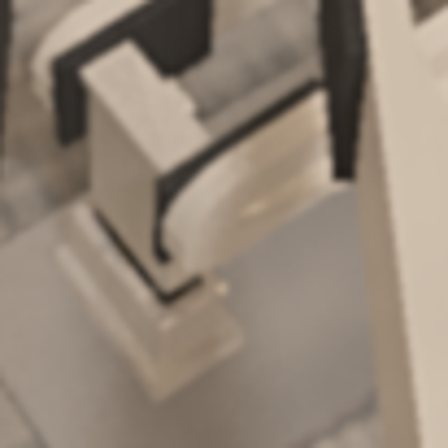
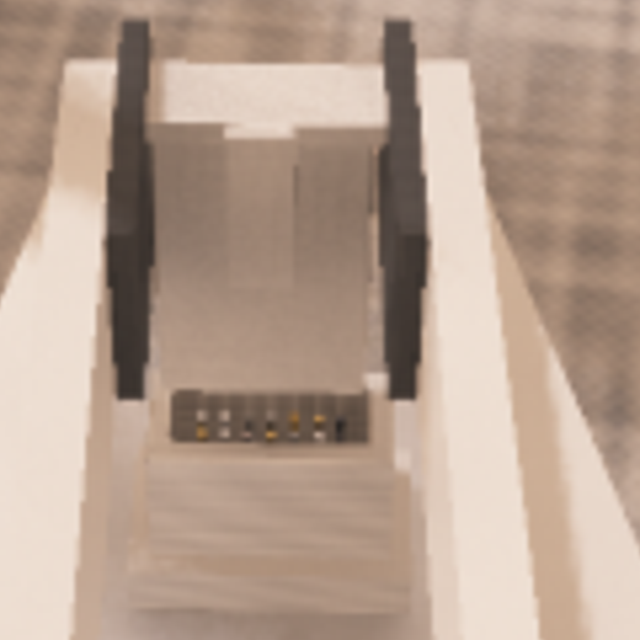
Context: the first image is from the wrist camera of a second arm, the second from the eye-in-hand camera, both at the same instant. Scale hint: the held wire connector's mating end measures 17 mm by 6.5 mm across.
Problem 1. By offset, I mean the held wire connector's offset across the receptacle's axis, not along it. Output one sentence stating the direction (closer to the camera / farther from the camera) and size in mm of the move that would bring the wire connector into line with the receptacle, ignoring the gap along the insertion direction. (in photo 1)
Move it 0.8 mm farther from the camera.
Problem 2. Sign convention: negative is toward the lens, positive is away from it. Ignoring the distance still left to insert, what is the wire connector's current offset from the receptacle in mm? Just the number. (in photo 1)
-0.8
